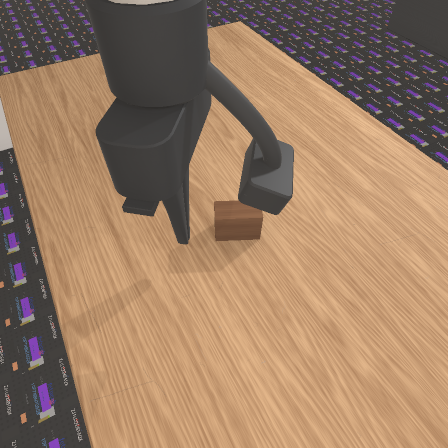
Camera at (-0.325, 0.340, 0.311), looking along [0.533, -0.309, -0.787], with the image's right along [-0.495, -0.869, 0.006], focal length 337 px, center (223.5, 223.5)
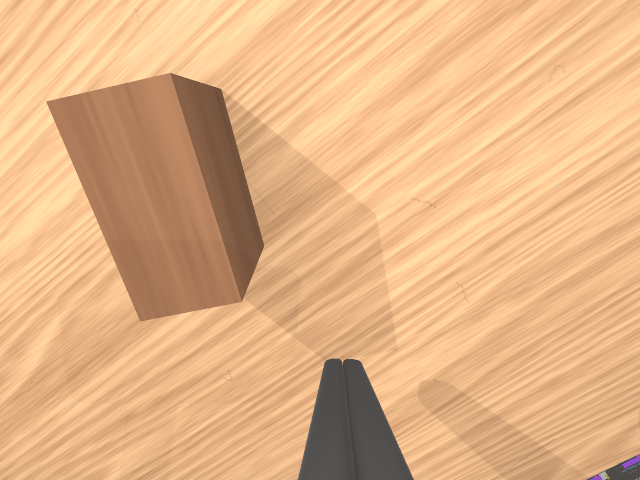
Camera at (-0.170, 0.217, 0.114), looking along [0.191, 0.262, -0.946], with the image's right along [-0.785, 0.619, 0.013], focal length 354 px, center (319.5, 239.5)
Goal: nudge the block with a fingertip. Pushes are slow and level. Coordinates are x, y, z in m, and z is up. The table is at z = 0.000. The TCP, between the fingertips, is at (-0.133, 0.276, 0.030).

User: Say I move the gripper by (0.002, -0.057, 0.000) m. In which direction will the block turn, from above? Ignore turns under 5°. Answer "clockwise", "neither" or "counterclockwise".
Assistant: neither
